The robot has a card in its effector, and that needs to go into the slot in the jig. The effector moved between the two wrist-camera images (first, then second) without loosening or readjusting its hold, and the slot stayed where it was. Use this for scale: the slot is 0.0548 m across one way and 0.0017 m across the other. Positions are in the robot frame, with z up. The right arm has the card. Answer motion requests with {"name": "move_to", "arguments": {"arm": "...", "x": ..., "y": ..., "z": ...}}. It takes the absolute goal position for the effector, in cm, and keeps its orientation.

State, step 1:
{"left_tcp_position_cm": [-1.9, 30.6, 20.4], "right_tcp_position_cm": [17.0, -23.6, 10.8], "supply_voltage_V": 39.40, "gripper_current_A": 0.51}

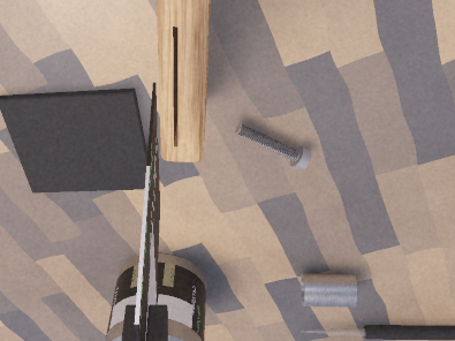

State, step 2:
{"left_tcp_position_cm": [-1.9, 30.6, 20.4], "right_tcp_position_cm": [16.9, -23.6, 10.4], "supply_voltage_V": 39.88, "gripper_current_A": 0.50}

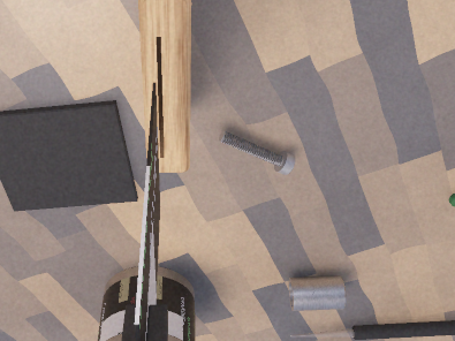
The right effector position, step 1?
[17.0, -23.6, 10.8]

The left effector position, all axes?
[-1.9, 30.6, 20.4]

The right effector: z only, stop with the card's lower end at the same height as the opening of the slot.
{"name": "move_to", "arguments": {"arm": "right", "x": 16.9, "y": -23.6, "z": 7.6}}

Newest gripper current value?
0.50 A
